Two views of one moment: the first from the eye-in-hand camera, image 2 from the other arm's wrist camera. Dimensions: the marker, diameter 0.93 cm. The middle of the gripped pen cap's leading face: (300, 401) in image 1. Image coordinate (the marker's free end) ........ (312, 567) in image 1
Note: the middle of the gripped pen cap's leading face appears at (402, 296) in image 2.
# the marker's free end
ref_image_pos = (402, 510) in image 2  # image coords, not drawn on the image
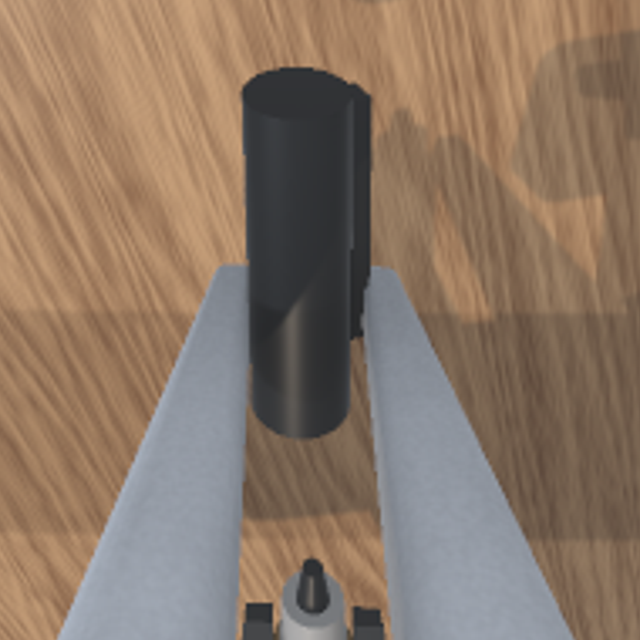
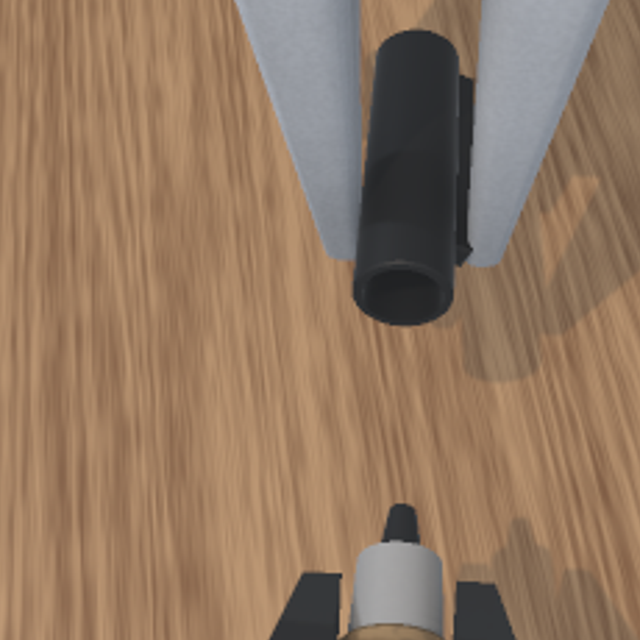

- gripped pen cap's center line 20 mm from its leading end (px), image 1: (298, 267)
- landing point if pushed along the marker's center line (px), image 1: (302, 566)
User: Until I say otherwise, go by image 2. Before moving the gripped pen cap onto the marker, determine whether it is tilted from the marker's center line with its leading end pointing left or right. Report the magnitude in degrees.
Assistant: 0.0°
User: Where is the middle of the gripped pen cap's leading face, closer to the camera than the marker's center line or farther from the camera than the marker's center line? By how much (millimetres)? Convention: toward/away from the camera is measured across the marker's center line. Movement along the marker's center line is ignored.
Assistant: 0.1 mm farther
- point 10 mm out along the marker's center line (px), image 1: (312, 510)
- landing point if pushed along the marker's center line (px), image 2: (389, 510)
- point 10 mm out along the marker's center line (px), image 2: (407, 426)
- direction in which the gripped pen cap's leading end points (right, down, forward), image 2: [-0.05, 0.69, -0.72]
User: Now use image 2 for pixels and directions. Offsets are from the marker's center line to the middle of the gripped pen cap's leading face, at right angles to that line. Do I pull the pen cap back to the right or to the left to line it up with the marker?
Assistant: right
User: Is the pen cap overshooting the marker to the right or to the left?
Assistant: left
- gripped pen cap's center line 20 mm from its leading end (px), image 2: (410, 176)
